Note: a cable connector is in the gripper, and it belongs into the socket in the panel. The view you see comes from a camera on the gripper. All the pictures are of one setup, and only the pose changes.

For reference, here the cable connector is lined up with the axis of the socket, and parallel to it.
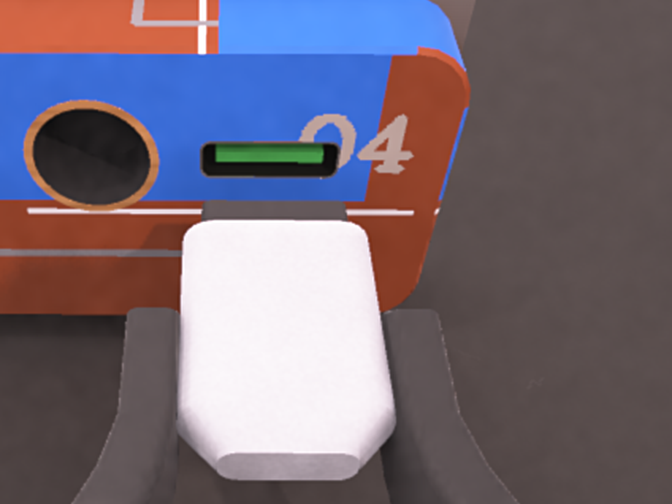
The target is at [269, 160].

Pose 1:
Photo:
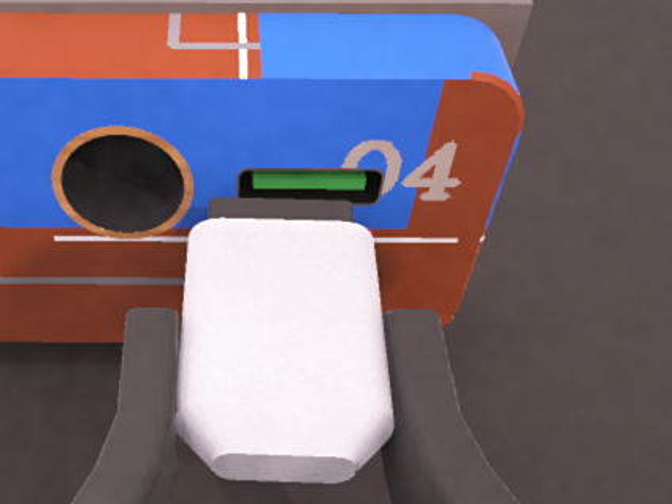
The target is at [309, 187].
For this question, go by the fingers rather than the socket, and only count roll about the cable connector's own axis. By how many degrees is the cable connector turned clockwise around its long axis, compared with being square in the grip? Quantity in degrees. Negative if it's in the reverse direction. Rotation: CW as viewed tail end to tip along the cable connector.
0

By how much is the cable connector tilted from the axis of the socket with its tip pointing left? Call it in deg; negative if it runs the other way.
-2
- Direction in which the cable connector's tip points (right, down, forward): [0.04, -0.80, 0.60]

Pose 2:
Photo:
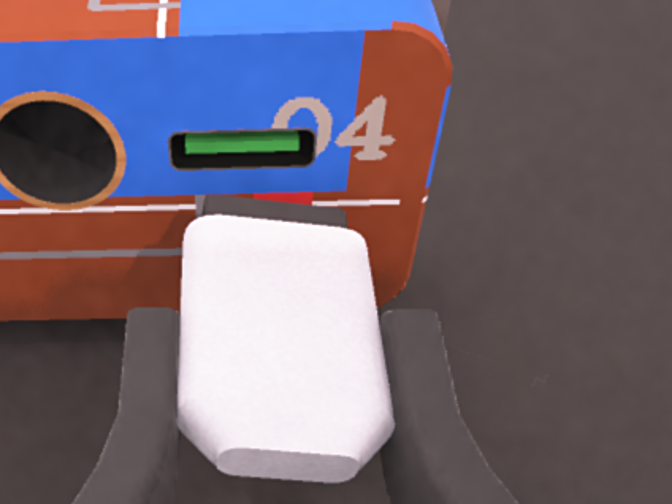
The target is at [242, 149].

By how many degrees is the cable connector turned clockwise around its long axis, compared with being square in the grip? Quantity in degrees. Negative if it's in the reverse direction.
7

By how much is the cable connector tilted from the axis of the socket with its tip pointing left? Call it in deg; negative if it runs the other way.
0
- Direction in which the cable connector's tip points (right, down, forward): [0.01, -0.79, 0.62]

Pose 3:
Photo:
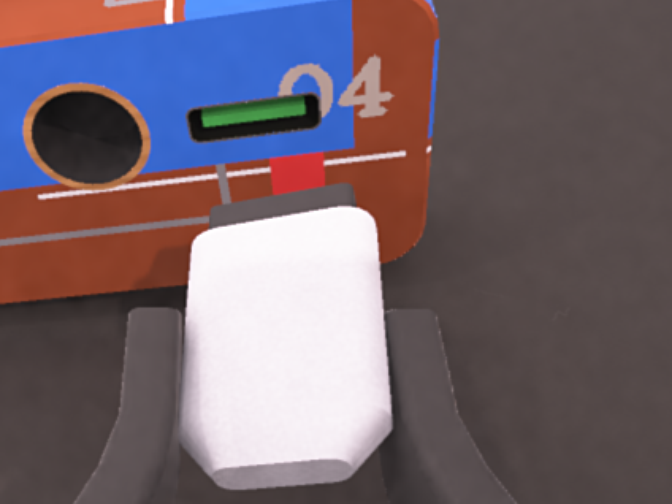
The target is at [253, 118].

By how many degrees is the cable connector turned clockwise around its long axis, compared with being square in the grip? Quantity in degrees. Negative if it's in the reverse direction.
-17

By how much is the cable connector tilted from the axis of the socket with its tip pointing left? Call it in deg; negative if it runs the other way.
-3
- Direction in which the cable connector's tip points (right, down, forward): [0.05, -0.83, 0.55]

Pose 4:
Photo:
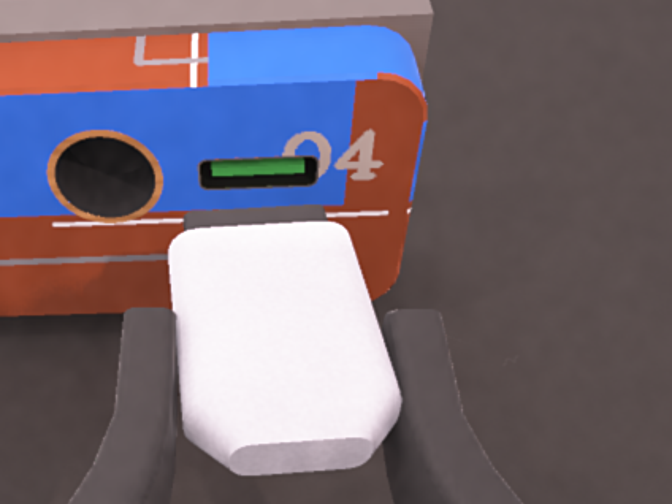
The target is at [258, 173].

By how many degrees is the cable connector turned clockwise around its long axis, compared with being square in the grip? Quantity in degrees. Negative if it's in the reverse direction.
0

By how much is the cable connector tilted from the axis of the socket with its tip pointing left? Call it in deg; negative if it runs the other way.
6
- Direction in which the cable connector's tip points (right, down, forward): [-0.09, -0.74, 0.67]

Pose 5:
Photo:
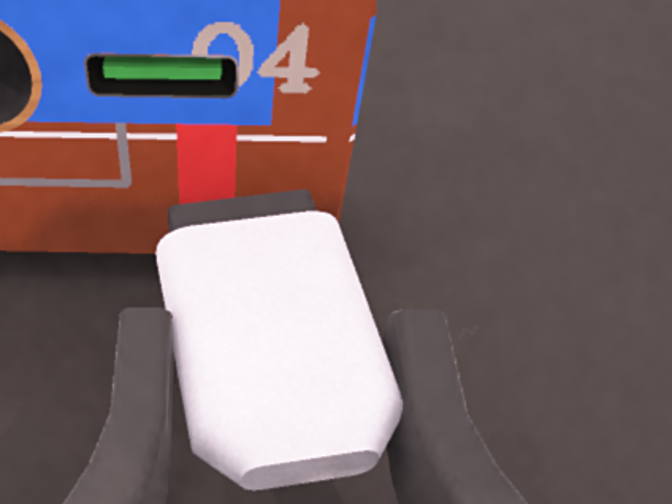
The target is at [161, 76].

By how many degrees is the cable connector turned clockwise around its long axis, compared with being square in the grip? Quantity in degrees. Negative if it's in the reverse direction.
0

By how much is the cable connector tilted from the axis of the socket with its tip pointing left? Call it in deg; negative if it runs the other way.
11
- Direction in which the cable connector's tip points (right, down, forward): [-0.17, -0.81, 0.56]

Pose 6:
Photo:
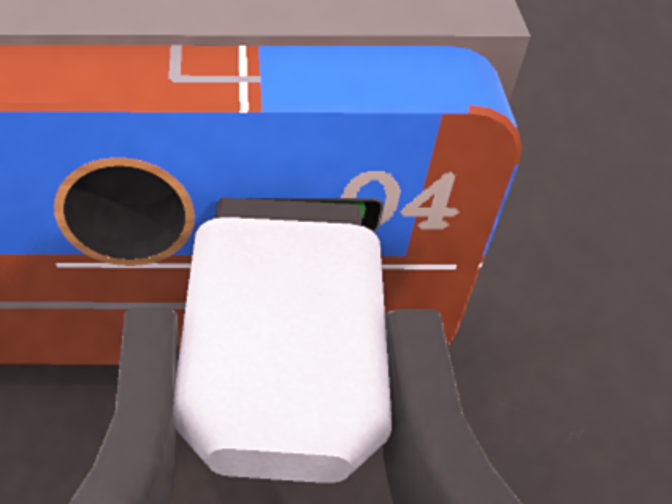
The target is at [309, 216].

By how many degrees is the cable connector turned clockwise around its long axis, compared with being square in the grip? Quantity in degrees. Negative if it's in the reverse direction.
0

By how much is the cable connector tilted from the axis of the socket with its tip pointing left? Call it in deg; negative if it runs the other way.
-4
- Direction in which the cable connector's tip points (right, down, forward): [0.08, -0.79, 0.61]

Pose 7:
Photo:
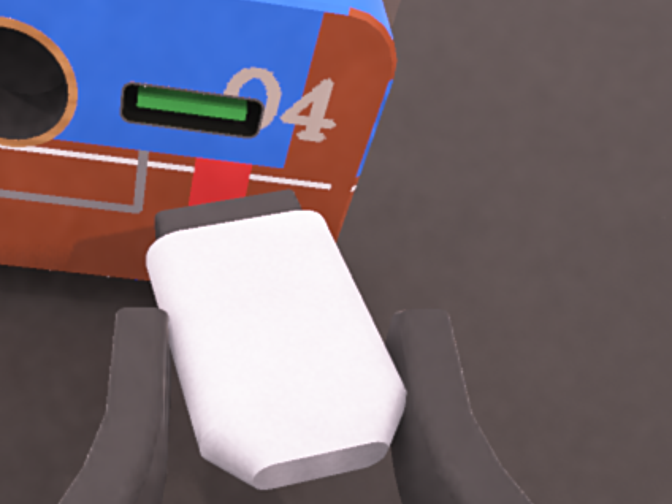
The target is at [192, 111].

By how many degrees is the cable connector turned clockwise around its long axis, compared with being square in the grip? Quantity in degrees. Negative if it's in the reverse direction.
1

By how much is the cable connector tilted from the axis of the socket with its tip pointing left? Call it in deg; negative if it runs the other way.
14
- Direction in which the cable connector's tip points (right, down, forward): [-0.25, -0.79, 0.56]
